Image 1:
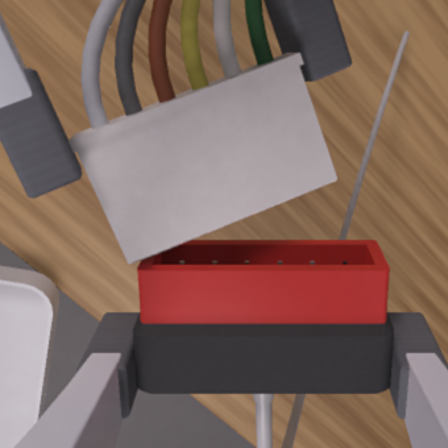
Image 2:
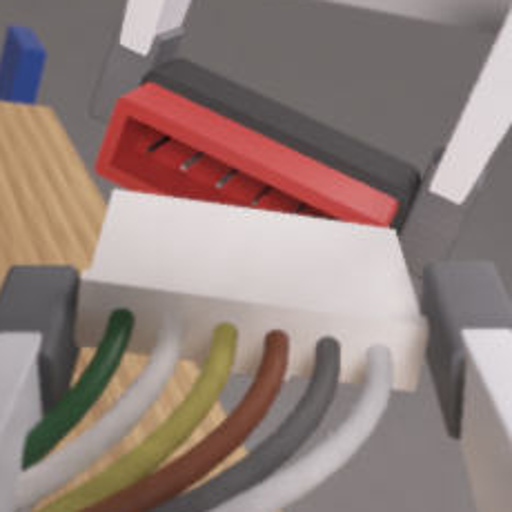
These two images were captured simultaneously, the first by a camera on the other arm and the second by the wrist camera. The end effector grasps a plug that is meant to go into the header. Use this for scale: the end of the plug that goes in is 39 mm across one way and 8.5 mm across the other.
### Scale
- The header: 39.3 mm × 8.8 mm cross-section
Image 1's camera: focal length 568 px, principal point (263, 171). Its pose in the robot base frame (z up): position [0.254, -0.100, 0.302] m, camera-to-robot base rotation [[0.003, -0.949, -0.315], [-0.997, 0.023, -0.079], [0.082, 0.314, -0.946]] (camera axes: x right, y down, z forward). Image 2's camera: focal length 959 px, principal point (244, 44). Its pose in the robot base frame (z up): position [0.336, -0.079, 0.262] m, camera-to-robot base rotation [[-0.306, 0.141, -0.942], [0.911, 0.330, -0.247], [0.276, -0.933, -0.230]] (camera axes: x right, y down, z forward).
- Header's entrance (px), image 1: (263, 254)
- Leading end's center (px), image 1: (232, 215)
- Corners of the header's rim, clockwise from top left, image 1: (160, 244), (366, 244), (375, 264), (151, 264)
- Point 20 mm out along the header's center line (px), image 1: (263, 148)
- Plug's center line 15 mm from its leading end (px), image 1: (202, 138)
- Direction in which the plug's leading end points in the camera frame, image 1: [0.34, 0.91, 0.25]
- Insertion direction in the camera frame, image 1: [0.00, 0.96, 0.28]
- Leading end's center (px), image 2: (250, 235)
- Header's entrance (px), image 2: (233, 197)
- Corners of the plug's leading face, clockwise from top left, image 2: (113, 188), (394, 228), (382, 281), (106, 242)
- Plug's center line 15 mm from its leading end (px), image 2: (250, 296)
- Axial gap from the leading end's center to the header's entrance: 7.4 mm
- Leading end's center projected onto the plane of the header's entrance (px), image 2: (266, 217)
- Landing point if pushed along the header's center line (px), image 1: (233, 253)

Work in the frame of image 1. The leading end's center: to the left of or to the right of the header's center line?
Left

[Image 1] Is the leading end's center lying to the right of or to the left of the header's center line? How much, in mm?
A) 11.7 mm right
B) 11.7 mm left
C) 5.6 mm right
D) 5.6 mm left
D

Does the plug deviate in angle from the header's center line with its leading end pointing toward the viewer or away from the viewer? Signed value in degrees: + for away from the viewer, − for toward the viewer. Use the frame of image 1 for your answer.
-1

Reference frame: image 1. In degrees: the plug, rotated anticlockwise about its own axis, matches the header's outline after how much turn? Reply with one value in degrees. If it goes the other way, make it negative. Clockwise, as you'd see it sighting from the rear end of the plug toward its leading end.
-11

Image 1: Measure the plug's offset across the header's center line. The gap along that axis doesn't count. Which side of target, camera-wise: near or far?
Far.

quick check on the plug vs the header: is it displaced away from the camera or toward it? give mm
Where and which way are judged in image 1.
away from the camera, 0.6 mm

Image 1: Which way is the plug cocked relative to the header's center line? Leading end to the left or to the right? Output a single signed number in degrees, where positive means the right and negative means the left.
20

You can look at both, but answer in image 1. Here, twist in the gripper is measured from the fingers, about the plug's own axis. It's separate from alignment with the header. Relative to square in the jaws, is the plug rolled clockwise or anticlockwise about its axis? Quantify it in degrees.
10 degrees clockwise
